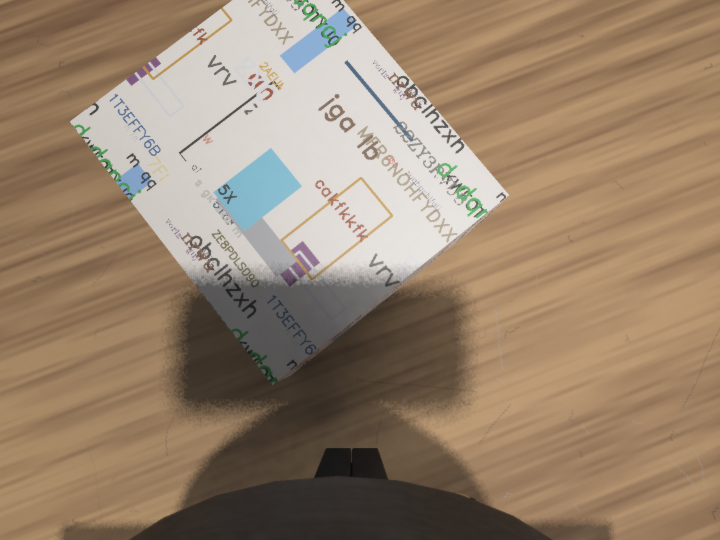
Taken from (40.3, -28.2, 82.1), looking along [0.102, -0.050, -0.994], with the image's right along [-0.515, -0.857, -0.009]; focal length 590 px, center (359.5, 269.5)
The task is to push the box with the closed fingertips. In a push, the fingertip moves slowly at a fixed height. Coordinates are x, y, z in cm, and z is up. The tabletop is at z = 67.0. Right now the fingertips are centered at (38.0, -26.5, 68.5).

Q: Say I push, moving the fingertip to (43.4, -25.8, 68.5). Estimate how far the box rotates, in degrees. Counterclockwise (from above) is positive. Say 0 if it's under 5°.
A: -28

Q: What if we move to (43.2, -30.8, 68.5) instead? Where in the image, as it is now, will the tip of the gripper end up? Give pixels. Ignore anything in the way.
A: (394, 176)

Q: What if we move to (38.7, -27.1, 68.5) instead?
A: (359, 423)
